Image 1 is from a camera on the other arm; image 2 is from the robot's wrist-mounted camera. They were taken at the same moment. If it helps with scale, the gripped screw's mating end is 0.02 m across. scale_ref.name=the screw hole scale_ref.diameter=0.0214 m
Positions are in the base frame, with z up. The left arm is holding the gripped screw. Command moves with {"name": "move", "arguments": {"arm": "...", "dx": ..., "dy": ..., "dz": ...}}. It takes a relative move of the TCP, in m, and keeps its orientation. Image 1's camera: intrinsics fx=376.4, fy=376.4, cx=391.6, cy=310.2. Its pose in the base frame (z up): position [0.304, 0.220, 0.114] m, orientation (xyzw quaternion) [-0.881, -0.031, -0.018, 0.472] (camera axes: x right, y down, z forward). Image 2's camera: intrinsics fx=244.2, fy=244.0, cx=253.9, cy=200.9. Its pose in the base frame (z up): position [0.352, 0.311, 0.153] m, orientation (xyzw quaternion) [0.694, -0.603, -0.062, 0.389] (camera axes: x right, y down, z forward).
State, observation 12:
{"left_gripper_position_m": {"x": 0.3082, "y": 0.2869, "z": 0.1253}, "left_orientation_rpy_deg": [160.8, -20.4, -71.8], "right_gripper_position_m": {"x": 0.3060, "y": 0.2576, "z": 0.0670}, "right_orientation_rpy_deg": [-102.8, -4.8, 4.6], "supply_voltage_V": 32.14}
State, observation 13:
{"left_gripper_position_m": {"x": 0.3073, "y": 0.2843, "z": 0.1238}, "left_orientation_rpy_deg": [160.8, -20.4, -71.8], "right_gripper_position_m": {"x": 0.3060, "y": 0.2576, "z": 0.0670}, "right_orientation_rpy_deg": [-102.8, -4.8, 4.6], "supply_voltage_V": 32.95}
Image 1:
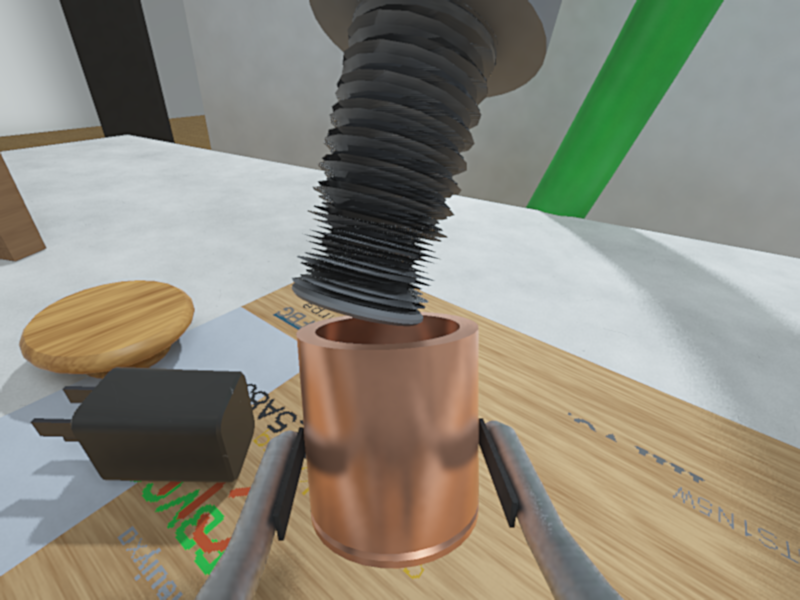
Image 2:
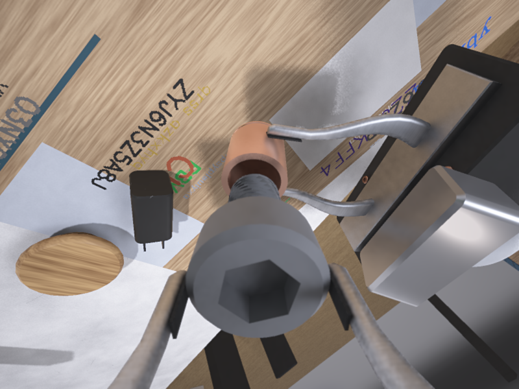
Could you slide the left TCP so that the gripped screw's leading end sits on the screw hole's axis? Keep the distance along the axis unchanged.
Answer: {"name": "move", "arguments": {"arm": "left", "dx": 0.0042, "dy": 0.0013, "dz": -0.0001}}

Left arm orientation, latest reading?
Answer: [160.8, -20.4, -71.8]

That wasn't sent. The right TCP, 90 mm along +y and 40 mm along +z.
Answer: {"name": "move", "arguments": {"arm": "right", "dx": 0.0000, "dy": 0.0900, "dz": 0.0400}}
